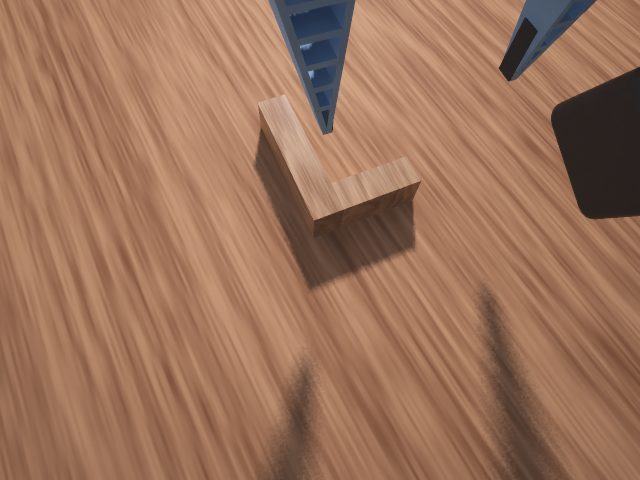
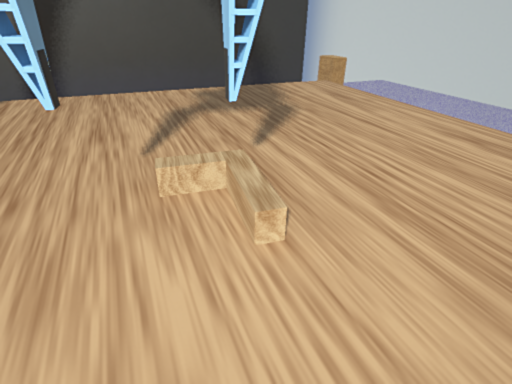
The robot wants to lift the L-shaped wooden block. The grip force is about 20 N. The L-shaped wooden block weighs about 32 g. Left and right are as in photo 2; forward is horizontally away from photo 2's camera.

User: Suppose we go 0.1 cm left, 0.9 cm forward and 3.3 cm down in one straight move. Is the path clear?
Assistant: Yes.
